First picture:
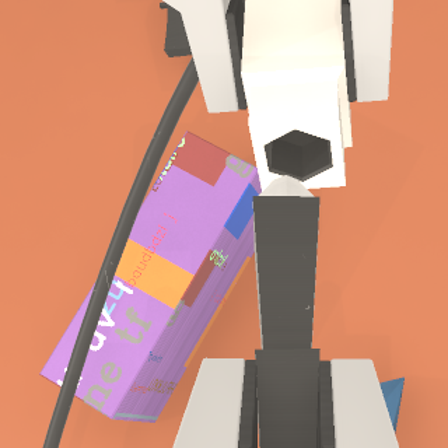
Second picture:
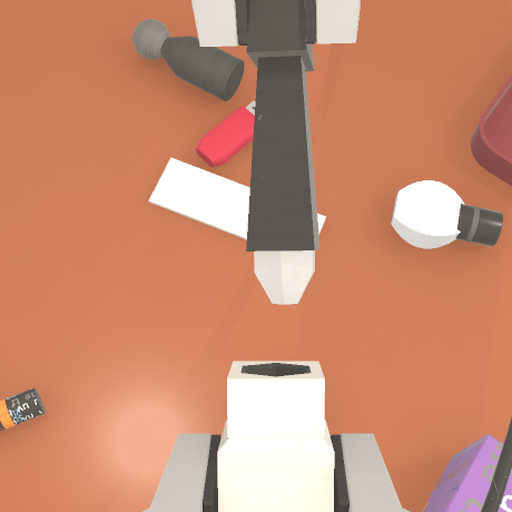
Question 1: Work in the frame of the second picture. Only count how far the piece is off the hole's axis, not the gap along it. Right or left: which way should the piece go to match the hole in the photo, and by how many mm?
Left, 1.6 mm

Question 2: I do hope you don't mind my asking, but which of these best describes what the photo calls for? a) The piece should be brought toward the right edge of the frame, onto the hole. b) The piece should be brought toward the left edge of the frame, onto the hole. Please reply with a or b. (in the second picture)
b

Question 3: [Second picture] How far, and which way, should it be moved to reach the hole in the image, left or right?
1.6 mm left

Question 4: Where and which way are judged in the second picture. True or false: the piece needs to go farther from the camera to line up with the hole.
True

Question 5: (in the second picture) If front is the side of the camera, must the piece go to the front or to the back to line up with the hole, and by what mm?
To the back, 5.6 mm.
